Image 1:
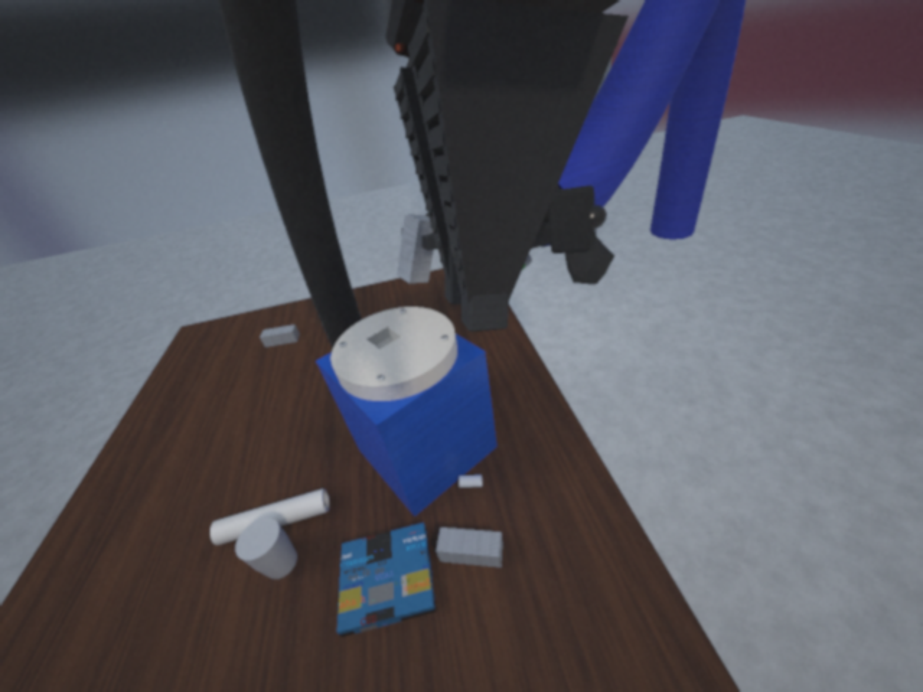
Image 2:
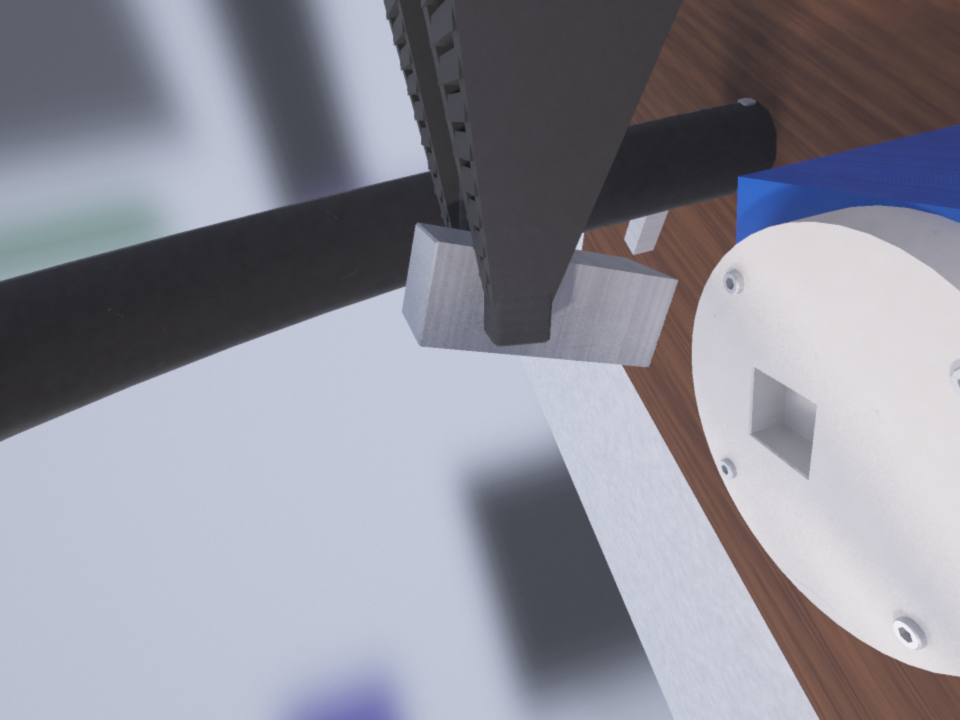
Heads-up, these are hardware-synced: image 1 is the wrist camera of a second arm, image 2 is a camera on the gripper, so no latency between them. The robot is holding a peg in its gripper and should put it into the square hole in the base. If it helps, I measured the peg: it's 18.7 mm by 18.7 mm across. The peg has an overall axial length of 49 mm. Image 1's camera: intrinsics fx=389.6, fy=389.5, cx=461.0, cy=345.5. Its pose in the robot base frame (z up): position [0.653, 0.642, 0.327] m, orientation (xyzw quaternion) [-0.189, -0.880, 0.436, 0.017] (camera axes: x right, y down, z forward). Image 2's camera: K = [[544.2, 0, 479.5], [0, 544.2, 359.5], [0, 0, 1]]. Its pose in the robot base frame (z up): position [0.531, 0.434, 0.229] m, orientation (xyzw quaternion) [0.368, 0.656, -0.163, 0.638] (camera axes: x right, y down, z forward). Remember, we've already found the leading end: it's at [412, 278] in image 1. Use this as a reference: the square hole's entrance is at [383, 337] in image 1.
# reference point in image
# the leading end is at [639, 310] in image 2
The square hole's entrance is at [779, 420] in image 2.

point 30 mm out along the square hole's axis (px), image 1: [373, 307]
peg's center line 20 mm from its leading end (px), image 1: [416, 254]
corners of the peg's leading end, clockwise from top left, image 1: [397, 275], [415, 274], [427, 282], [409, 283]
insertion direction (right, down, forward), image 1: [0.13, 0.77, 0.62]
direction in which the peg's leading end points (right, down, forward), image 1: [-0.20, 0.88, 0.44]
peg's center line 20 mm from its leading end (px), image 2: [557, 299]
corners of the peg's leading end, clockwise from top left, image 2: [629, 260], [677, 281], [649, 364], [607, 334]
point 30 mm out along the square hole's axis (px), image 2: [672, 453]
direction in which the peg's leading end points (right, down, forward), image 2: [0.94, 0.08, 0.34]
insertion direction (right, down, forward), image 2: [0.96, -0.26, 0.13]
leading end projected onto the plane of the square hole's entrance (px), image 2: [787, 271]
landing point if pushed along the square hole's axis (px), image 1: [421, 315]
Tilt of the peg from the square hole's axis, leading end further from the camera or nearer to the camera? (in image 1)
nearer
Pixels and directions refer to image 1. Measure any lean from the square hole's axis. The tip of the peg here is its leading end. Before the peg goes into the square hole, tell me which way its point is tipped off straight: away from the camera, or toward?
Toward
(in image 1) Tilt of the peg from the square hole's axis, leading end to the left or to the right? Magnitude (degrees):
22° left
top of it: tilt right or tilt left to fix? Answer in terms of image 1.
left
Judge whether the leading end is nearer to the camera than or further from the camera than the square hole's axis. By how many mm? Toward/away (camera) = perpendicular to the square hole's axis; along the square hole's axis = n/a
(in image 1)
18 mm further
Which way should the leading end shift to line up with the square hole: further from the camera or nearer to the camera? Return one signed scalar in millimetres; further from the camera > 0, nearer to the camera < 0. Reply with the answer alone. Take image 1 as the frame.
-18
